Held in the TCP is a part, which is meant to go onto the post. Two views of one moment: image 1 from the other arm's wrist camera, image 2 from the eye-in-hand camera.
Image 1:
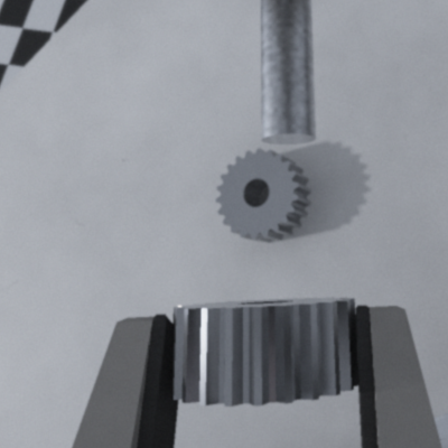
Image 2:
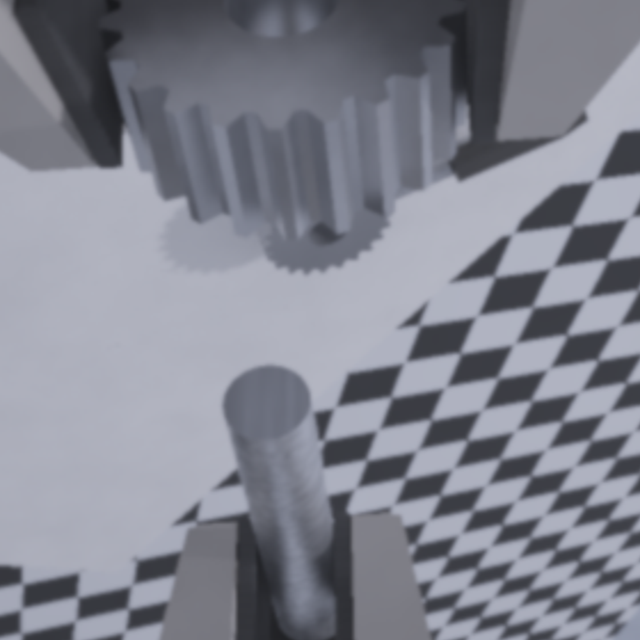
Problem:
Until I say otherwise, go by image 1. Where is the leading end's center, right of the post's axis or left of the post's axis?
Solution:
Left
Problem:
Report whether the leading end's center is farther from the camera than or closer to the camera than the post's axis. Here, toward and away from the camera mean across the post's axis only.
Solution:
Farther
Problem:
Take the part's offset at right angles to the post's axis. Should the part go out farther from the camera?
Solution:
No
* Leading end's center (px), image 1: (265, 302)
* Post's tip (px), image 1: (288, 139)
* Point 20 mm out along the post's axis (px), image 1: (291, 264)
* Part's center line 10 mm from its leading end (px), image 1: (266, 364)
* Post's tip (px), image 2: (266, 401)
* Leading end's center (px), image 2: (297, 110)
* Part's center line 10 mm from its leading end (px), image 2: (286, 29)
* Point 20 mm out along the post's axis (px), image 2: (240, 281)
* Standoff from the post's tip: 26.0 mm
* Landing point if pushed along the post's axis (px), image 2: (321, 280)
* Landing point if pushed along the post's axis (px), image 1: (264, 156)
